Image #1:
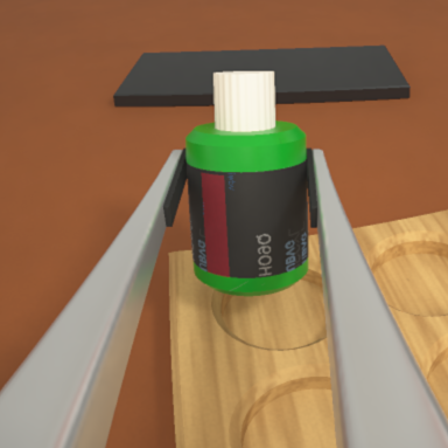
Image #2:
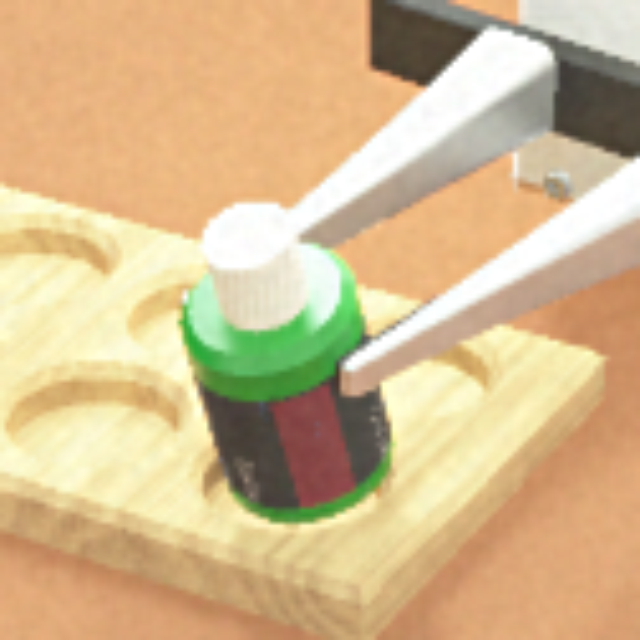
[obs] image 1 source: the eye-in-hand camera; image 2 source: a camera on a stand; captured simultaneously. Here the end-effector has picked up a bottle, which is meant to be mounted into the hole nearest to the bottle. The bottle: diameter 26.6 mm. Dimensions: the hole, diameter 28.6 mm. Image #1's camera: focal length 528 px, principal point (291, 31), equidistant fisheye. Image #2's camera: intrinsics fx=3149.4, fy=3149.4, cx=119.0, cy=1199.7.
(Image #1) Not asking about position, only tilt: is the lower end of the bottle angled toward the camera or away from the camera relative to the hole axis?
Toward
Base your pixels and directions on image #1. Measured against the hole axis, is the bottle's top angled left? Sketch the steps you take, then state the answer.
Lower end at (251, 275)
30 mm back along its center line: (246, 151)
If it were straight, that would be at (242, 167)
The difference has a component of 3.8 px right
At about 4.69 px/mm, that's 3.8 / 4.69 = 0.8 mm
Its top leans asin(0.8 / 30) = 2° that way, so its lower end points left
Final answer: No
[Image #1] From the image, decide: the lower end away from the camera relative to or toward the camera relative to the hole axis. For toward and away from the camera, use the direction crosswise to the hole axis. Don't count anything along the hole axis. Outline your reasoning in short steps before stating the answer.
Image #1: lower end at (251, 275), hole at (280, 298)
Image #2: lower end at (312, 467), hole at (291, 473)
Let g be the gap along the axis, d the offset away from image #1's camera, and s the offset to the right in image #1
s ≈ -6.4 mm
In image #1 it looks 5.8 mm out along the axis: 0.7 g + 0.71 d + 0.03 s = 5.8
In image #2 it looks 0.8 mm out along the axis: 0.85 g - 0.43 d + 0.31 s = 0.8
Solving: g = 5.0 mm, d = 3.5 mm
Final answer: Away
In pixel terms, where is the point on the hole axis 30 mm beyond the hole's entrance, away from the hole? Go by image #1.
(275, 195)
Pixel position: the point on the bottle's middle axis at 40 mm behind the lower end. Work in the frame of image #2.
(258, 275)
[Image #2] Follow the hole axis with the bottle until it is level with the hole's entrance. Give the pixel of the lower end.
(311, 496)
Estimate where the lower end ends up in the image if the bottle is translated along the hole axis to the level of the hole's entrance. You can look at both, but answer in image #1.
(253, 290)
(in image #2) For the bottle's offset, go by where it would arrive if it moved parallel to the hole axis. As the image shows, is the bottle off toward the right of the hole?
Yes
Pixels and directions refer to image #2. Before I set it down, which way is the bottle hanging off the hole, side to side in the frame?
Right
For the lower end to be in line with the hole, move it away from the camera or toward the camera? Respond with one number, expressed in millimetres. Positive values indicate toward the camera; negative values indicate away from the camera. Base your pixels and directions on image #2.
-6.5
